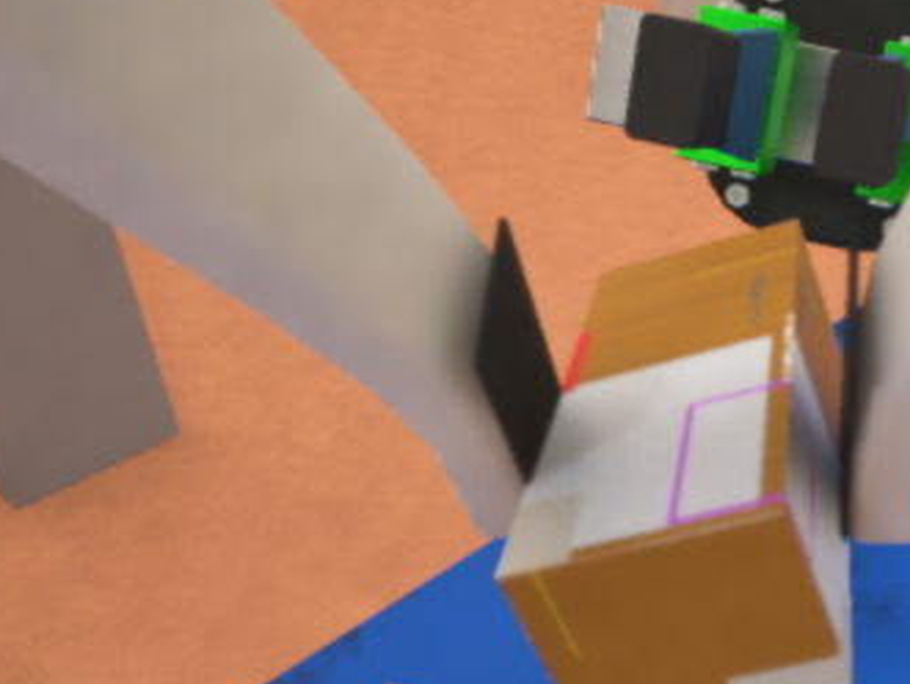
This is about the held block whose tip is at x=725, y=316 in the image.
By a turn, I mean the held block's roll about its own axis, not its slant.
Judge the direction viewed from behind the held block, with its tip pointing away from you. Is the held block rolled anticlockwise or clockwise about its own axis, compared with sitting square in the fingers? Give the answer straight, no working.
Anticlockwise
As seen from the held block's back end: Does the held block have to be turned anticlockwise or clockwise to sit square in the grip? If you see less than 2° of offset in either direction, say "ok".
Clockwise
